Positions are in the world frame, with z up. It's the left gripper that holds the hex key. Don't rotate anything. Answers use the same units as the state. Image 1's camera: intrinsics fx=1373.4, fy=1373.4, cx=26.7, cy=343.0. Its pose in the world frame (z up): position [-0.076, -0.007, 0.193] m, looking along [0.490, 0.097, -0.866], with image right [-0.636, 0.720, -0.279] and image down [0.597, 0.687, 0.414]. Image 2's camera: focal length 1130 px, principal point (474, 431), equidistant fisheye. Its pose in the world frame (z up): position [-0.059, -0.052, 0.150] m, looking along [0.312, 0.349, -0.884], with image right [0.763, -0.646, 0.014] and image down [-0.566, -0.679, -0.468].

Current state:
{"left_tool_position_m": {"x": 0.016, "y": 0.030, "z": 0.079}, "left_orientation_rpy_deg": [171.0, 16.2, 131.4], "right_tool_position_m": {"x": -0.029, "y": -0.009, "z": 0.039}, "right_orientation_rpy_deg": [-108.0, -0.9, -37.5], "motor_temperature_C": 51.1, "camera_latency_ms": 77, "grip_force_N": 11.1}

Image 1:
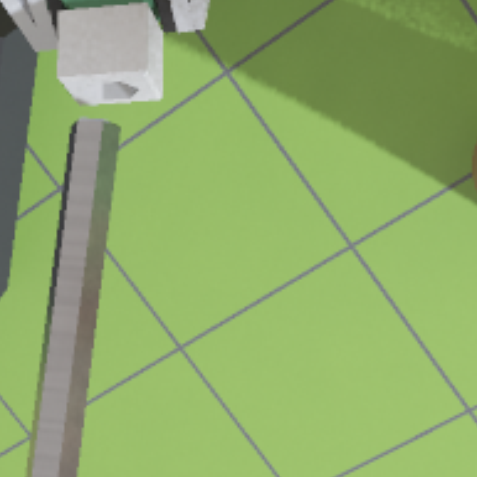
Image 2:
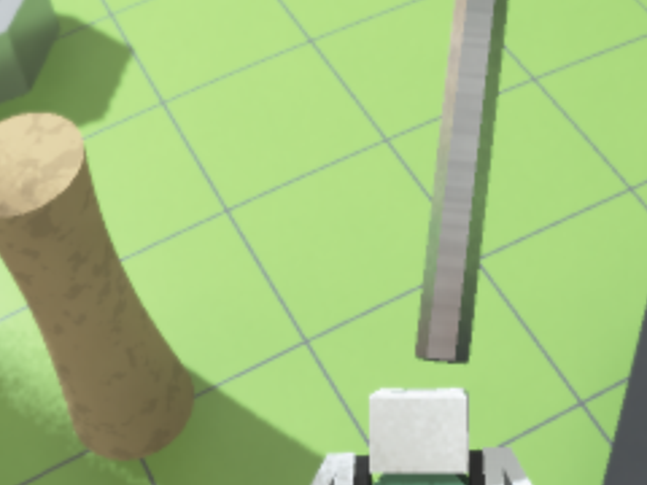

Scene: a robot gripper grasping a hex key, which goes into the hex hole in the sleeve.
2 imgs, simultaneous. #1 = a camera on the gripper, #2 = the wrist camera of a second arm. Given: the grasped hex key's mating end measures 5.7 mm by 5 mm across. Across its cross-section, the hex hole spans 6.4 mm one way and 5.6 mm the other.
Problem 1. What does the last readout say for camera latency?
77 ms
